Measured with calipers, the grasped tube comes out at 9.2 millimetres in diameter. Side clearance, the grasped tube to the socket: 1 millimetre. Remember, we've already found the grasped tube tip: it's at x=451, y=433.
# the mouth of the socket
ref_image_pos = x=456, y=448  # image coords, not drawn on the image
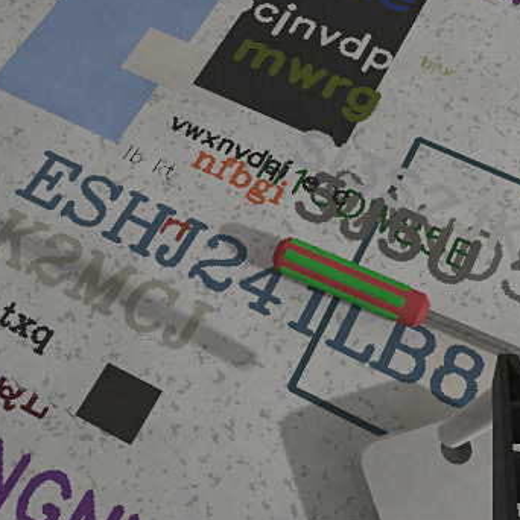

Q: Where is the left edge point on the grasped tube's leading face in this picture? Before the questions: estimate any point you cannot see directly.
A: x=437, y=433
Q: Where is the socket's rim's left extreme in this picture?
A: x=441, y=448
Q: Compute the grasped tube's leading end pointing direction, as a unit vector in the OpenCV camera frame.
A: [-0.03, 0.36, 0.93]
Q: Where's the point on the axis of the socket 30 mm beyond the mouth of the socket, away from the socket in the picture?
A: x=482, y=432
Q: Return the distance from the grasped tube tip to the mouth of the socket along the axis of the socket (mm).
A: 23.3 mm
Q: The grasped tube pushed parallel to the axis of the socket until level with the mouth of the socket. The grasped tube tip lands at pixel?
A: x=433, y=446
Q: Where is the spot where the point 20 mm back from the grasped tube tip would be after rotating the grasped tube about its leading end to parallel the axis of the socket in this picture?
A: x=469, y=420
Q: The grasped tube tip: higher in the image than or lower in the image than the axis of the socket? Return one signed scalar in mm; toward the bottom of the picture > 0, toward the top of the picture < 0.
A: -1.0
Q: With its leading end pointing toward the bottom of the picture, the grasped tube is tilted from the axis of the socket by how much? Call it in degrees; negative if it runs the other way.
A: -1
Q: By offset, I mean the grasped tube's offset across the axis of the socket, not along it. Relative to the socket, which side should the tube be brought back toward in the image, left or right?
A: Right
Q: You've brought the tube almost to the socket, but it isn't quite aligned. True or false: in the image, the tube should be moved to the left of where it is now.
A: False
